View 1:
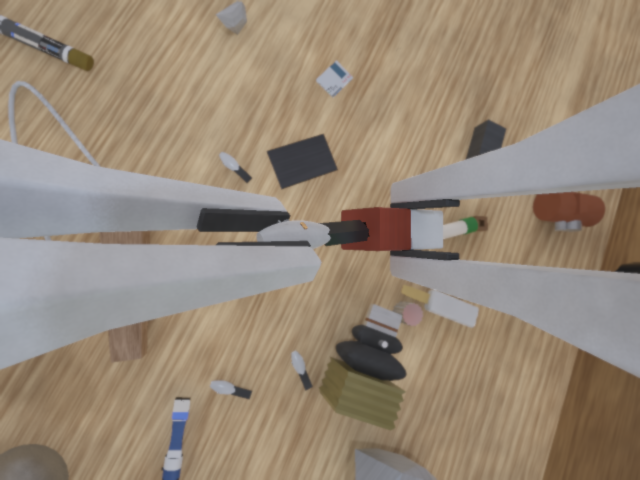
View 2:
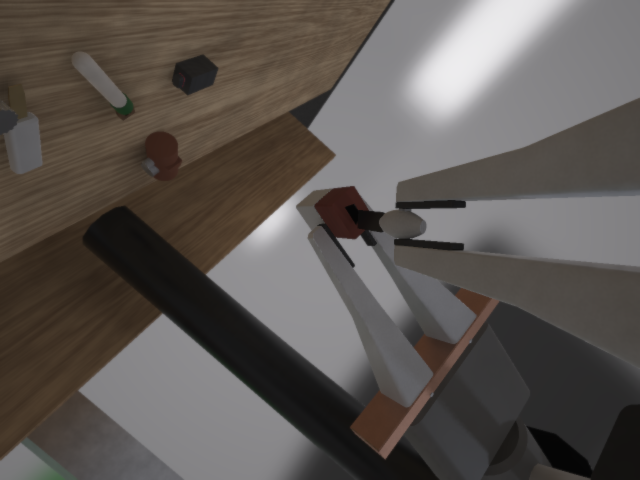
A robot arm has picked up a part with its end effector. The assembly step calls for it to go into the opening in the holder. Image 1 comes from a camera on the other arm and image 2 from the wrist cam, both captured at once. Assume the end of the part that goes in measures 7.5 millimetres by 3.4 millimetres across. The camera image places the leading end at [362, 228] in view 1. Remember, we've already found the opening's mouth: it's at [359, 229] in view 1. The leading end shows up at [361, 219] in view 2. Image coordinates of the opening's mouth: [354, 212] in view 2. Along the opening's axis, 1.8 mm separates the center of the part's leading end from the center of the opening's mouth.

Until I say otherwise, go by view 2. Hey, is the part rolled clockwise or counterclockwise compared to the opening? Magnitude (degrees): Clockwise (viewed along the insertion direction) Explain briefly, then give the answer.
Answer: Across its leading end, its midline runs from [360, 228] to [361, 210]
Matched to the opening, that would run from [365, 226] to [356, 212]
So it's rolled about 40° clockwise
So: Clockwise, 40 degrees

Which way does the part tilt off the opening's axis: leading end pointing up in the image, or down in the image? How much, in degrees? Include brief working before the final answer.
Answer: Leading end at [361, 219]
30 mm back along its center line: [411, 225]
If it were straight, that would be at [416, 220]
The difference has a component of 5.4 px down in the image
At about 3.03 px/mm, that's 5.4 / 3.03 = 1.8 mm
Its back end leans asin(1.8 / 30) = 3° that way, so its leading end points up in the image
So: Up, 3 degrees

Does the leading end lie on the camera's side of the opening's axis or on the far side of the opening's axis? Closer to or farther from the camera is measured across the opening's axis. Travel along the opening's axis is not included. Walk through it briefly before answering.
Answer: View 2: leading end at [361, 219], opening at [354, 212]
View 1: leading end at [362, 228], opening at [359, 229]
Let g be the gap along the axis, d the offset away from view 2's camera, and s the offset downward in view 2
s ≈ 2.6 mm
In view 2 it looks 2.8 mm out along the axis: 0.59 g + 0.81 d - 0.01 s = 2.8
In view 1 it looks -1.0 mm out along the axis: 0.73 g - 0.41 d - 0.54 s = -1.0
Solving: g = 1.8 mm, d = 2.2 mm
So: Far side

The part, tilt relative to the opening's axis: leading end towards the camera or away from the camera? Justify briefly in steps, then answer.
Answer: Leading end at [361, 219]
30 mm back along its center line: [411, 225]
If it were straight, that would be at [416, 220]
The difference has a component of 3.9 px towards the camera
At about 2.2 px/mm, that's 3.9 / 2.2 = 1.8 mm
Its back end leans asin(1.8 / 30) = 3° that way, so its leading end points away from the camera
So: Away

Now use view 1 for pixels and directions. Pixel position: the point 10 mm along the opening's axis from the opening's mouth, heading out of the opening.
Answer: [334, 229]

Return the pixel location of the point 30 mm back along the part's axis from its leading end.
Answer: [278, 237]

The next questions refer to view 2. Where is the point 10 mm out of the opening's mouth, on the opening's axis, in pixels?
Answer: [369, 212]

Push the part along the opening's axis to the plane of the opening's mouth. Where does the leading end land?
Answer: [358, 219]

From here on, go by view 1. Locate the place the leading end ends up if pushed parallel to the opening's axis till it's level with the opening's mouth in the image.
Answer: [366, 228]

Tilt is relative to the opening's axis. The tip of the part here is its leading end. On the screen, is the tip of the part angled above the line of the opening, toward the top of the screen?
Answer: Yes
